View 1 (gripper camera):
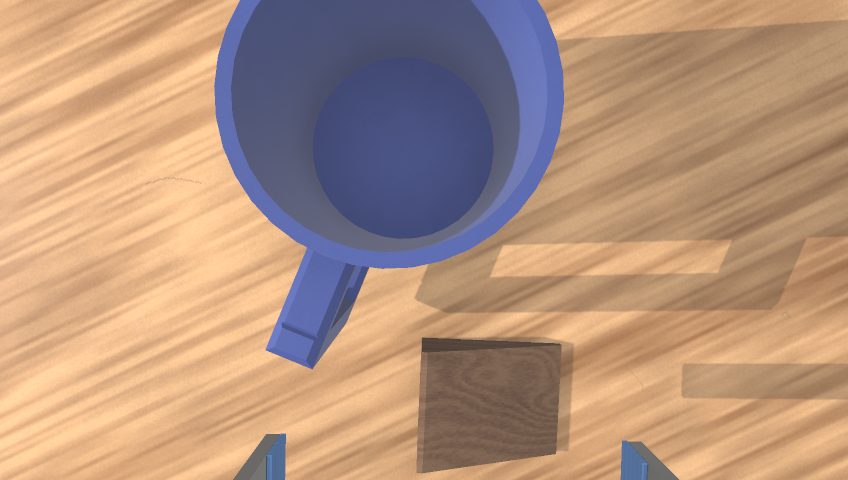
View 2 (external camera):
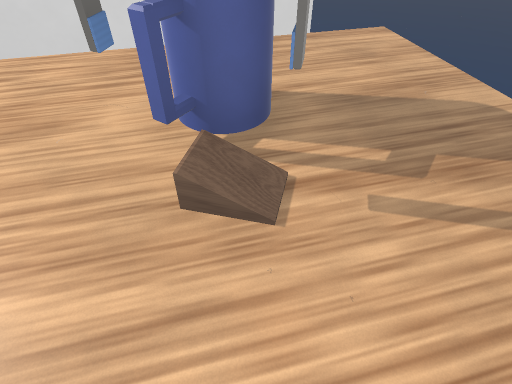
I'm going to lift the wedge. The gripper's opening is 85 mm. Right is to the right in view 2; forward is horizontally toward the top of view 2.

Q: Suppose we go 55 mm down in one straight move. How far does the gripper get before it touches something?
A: All the way
